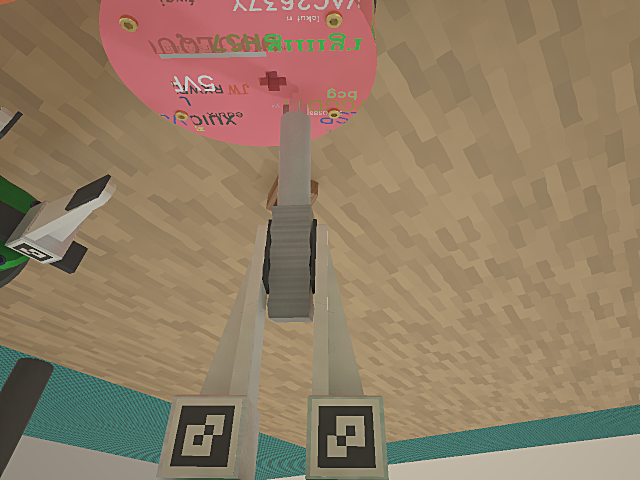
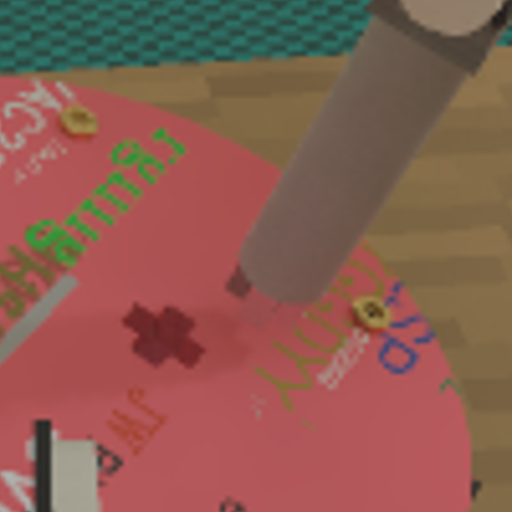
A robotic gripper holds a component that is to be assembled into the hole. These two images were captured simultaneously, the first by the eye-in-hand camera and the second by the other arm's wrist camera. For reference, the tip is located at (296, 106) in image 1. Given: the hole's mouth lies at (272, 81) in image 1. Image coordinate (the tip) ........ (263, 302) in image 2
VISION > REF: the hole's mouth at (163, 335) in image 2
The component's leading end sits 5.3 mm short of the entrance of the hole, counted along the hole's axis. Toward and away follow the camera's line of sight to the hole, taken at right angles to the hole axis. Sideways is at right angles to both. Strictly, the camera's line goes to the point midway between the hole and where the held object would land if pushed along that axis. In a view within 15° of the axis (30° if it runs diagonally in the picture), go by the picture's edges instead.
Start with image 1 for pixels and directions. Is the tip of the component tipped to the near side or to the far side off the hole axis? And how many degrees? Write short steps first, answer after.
If it were straight, the component would be seen about 52° from end-on
It's seen about 53° from end-on
Its tail end leans 53 - 52 = 1° to the far side, so its tip points to the near side
So: 1 degree to the near side
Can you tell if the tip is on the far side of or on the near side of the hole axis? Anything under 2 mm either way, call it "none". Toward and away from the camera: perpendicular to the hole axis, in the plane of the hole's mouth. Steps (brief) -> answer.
Image 1: tip at (296, 106), hole at (272, 81)
Image 2: tip at (263, 302), hole at (163, 335)
Let g be the gap along the axis, d the offset away from image 1's camera, and s the offset to the right in image 1
s ≈ 8.7 mm
In image 1 it looks 7.6 mm out along the axis: 0.75 g + 0.66 d - 0.03 s = 7.6
In image 2 it looks 8.2 mm across the axis (right is positive): 0.95 d + 0.32 s = 8.2
Solving: g = 5.5 mm, d = 5.7 mm
So: far side
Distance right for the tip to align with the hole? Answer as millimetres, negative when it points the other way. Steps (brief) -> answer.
Tip at (296, 106), hole at (272, 81)
Gap along the axis ≈ 5.3 mm
Pushed straight in, it lands at (296, 94)
Its miss has a component of 24.4 px right
Scale that way ≈ 2.82 px/mm
Offset = 24.4 / 2.82 = 8.7 mm
So: -8.7
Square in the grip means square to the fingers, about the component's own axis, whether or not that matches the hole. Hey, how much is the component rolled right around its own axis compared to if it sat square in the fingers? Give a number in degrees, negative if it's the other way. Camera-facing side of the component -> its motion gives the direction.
-3
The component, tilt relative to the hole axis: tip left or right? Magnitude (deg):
1 degree left
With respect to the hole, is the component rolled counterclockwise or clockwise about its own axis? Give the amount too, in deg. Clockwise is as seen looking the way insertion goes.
3 degrees counterclockwise
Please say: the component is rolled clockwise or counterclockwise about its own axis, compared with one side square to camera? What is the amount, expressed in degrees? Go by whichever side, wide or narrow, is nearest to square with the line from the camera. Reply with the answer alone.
9 degrees counterclockwise
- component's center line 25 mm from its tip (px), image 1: (294, 168)
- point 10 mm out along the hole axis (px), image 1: (271, 105)
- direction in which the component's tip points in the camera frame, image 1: [0.00, -0.95, 0.31]
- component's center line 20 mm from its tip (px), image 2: (342, 173)
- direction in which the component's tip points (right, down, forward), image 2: [-0.27, 0.56, 0.79]
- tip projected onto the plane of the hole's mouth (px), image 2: (245, 333)
